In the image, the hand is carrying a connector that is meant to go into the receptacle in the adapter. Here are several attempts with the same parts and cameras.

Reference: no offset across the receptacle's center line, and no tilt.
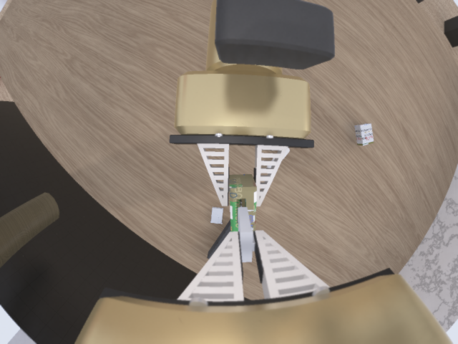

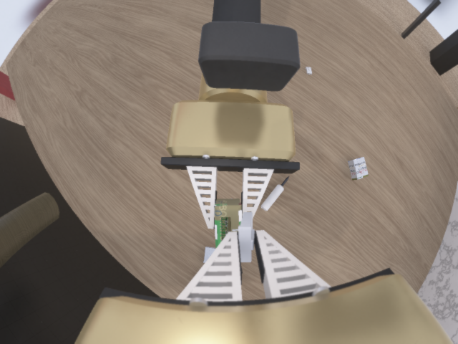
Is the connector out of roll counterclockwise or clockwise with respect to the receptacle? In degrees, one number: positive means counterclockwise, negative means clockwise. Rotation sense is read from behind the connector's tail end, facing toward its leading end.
1
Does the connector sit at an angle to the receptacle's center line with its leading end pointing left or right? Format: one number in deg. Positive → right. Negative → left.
9
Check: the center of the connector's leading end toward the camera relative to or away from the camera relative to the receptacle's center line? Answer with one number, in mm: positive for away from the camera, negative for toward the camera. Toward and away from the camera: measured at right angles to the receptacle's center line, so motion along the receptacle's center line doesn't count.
-3

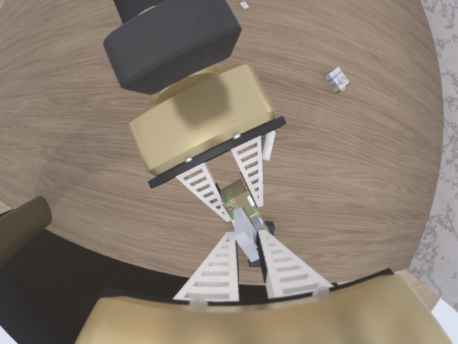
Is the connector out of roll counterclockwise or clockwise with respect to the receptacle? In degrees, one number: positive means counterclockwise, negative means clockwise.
1
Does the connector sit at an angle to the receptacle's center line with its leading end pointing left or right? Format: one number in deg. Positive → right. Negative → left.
5
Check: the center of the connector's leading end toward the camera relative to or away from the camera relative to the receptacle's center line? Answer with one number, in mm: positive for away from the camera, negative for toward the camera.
-3

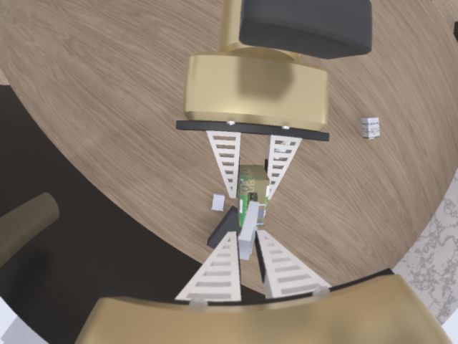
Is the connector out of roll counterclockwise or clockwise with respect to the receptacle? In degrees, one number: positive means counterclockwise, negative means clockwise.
0
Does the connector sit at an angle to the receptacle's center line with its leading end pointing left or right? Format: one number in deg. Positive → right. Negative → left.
19
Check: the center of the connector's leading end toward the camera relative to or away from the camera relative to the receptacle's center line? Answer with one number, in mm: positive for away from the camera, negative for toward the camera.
0

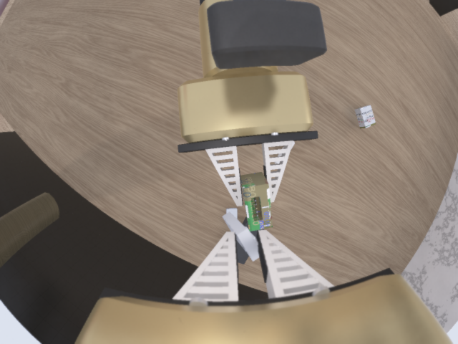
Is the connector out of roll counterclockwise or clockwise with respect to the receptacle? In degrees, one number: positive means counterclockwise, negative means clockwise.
16
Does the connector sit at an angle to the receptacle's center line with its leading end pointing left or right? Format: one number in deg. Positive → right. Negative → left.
-19

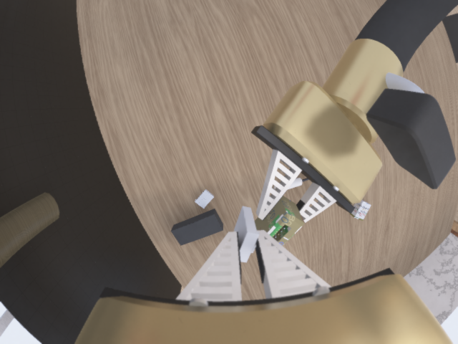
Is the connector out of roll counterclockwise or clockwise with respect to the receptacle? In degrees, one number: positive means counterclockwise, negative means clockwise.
17
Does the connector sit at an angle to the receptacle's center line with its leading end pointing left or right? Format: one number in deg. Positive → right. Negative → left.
-4
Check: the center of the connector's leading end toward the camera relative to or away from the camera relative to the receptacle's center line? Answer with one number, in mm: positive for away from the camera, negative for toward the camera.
-20
